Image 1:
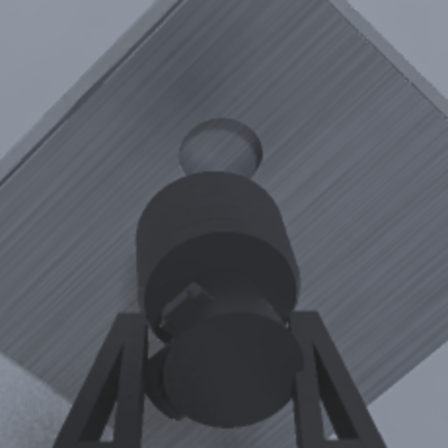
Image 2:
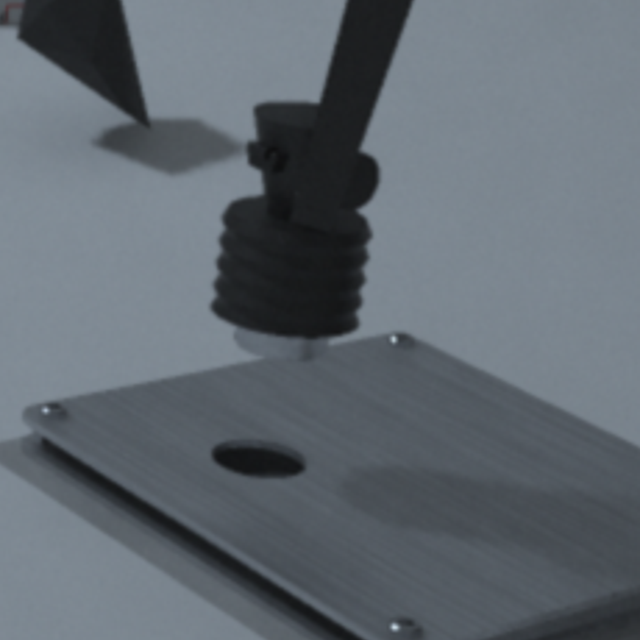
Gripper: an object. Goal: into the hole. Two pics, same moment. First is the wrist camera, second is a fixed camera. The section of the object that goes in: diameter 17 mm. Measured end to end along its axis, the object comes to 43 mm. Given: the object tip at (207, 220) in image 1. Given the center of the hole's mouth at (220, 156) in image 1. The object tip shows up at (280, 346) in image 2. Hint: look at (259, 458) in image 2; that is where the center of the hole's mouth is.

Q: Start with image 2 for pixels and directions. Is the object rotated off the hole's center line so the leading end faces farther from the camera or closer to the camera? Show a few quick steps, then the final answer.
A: If it were straight, the object would be seen about 69° from end-on
It's seen about 72° from end-on
Its back end leans 72 - 69 = 3° farther from the camera, so its leading end points closer to the camera
Answer: closer

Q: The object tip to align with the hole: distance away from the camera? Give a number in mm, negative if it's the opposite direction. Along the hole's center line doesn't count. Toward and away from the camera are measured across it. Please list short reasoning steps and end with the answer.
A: Image 2: leading end at (280, 346), hole at (259, 458)
Image 1: leading end at (207, 220), hole at (220, 156)
Let g be the gap along the axis, d the offset away from image 2's camera, and s the offset to the right in image 2
s ≈ 1.2 mm
In image 2 it looks 20.6 mm out along the axis: 0.92 g + 0.4 d = 20.6
In image 1 it looks -3.9 mm across the axis (right is positive): 1.0 d - 0.07 s = -3.9
Solving: g = 24.1 mm, d = -3.8 mm
Answer: +3.8
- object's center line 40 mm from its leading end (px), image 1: (231, 359)
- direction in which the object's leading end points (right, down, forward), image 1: [-0.11, -0.37, 0.92]
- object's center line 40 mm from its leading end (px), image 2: (309, 130)
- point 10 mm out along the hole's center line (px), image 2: (265, 409)
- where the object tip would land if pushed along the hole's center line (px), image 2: (264, 467)
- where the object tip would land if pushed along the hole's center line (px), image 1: (202, 163)
